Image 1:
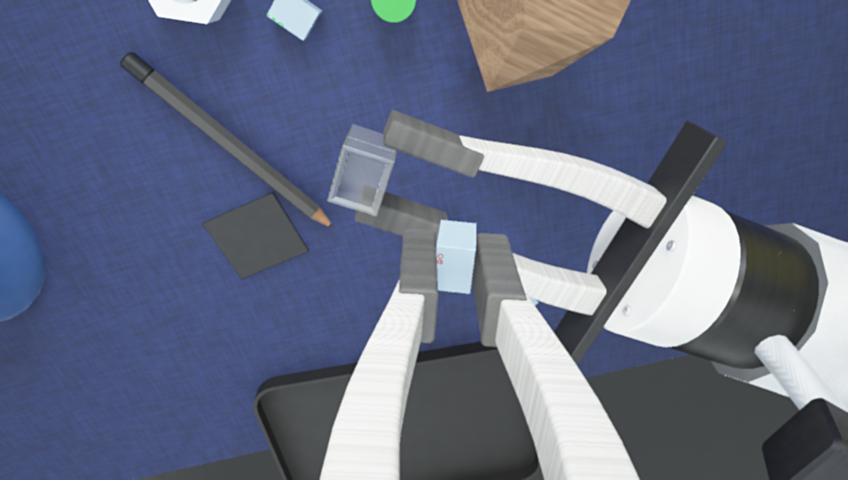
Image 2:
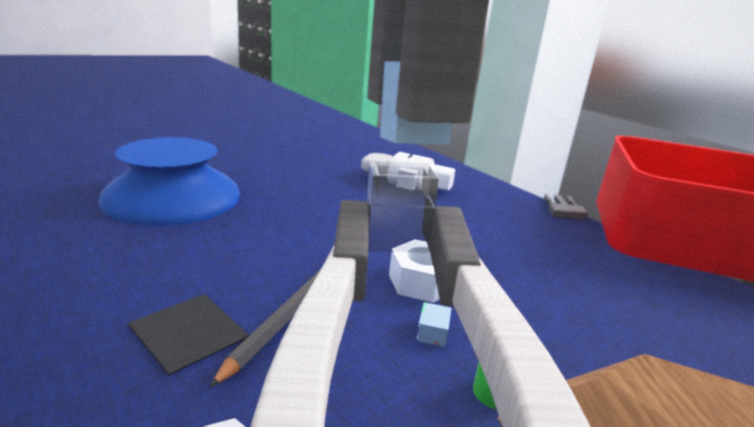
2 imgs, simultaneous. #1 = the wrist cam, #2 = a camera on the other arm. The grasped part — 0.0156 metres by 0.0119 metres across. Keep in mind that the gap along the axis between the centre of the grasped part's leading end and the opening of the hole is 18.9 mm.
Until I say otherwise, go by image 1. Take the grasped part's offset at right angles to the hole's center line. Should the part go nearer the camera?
Yes
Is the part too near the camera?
No
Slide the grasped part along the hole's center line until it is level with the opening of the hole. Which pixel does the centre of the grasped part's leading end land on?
[454, 219]
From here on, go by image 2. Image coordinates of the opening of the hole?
[402, 168]
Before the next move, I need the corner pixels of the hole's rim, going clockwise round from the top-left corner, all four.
[376, 162], [423, 164], [430, 175], [379, 173]
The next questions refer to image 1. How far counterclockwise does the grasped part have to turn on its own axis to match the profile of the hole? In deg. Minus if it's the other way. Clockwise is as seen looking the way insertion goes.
-15
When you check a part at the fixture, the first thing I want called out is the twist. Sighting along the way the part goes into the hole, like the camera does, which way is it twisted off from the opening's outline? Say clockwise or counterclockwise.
counterclockwise
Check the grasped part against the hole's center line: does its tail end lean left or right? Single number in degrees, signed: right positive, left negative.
-5
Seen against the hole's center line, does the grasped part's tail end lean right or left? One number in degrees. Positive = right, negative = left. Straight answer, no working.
-5
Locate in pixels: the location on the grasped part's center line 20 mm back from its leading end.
[453, 270]
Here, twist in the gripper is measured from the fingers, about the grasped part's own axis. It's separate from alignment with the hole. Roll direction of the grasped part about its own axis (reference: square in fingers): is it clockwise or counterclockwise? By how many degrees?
0°
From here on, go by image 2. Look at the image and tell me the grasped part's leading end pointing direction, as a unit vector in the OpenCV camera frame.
[-0.06, 0.96, 0.28]
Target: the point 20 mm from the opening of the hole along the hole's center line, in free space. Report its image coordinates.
[407, 112]
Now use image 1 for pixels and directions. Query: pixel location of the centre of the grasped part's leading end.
[456, 242]
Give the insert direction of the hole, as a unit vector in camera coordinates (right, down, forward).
[0.01, -0.45, 0.89]
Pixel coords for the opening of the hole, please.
[360, 182]
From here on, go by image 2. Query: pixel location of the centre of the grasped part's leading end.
[414, 140]
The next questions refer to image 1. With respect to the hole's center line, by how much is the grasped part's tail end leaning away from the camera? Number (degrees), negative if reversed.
-1
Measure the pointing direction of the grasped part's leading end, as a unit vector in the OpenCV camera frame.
[0.10, -0.42, 0.90]
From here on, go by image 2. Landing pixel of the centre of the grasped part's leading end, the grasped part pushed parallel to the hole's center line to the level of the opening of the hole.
[407, 205]
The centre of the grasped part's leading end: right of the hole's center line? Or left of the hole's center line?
Right
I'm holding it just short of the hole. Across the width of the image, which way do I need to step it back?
To the left.
